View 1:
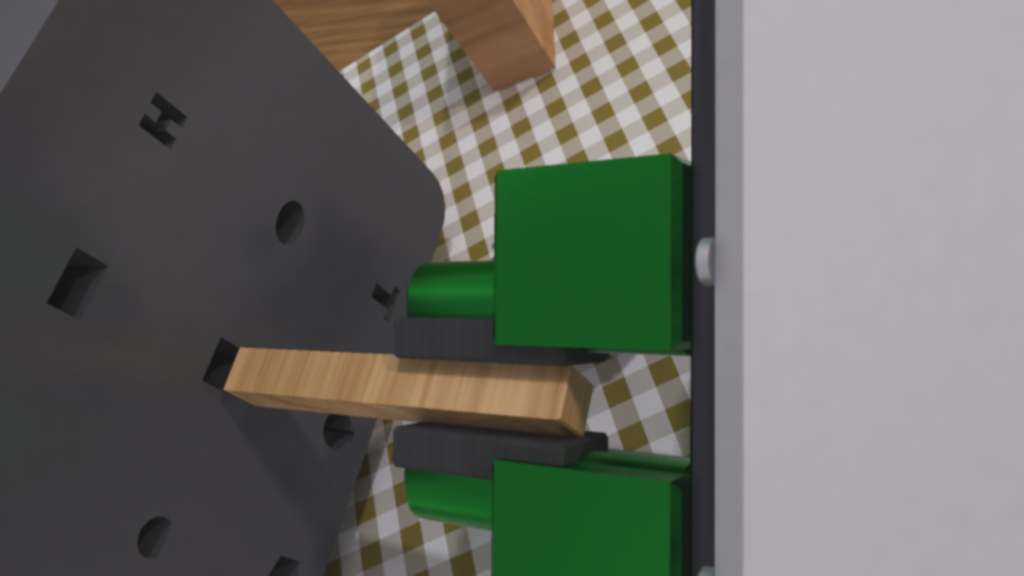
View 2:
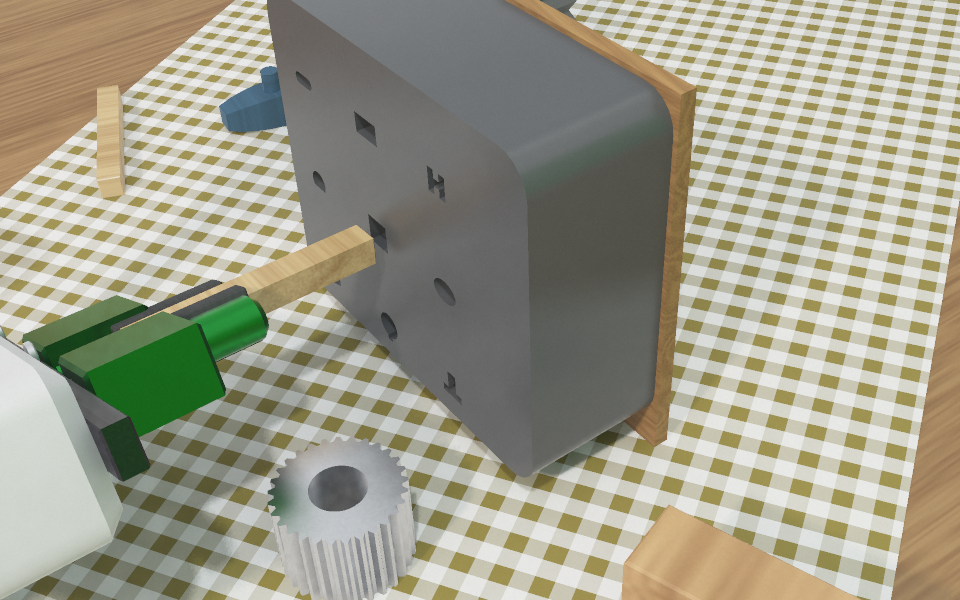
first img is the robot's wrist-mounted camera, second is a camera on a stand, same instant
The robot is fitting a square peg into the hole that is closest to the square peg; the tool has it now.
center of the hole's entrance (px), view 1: (228, 367)
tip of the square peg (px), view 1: (246, 376)
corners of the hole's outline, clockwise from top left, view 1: (220, 336), (253, 356), (235, 398), (201, 380)
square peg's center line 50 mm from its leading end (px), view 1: (491, 395)
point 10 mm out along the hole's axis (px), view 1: (269, 372)
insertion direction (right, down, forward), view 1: [-0.85, -0.02, 0.53]
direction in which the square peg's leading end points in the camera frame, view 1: [-0.84, 0.01, 0.54]
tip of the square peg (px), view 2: (367, 243)
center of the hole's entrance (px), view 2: (378, 233)
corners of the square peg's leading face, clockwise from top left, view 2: (357, 224), (374, 237), (376, 262), (360, 248)
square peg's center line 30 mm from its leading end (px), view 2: (260, 291)
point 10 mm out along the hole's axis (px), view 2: (343, 249)
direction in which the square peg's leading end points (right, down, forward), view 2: [0.80, -0.40, 0.46]
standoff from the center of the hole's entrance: 3.0 mm
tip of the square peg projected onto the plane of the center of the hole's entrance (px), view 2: (377, 238)
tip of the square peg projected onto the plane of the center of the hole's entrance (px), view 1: (234, 375)
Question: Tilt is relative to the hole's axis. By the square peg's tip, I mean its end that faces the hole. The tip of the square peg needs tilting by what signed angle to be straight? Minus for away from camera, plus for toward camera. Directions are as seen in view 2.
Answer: +2°
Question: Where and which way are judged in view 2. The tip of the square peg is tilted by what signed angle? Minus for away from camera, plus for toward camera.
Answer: -2°
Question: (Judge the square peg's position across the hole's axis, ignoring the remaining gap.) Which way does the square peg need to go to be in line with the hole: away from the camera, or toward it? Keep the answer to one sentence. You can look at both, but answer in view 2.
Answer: It needs to go toward the camera.
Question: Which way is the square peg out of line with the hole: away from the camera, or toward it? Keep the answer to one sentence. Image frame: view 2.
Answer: It is out of line away from the camera.
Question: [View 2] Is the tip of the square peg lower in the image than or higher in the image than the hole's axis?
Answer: lower
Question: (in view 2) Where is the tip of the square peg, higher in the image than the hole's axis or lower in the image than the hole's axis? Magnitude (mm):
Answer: lower, 1.1 mm
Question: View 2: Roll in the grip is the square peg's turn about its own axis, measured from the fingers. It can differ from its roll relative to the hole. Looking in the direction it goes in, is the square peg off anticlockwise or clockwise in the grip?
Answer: clockwise
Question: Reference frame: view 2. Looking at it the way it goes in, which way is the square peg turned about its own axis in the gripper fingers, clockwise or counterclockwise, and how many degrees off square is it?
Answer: 25° clockwise
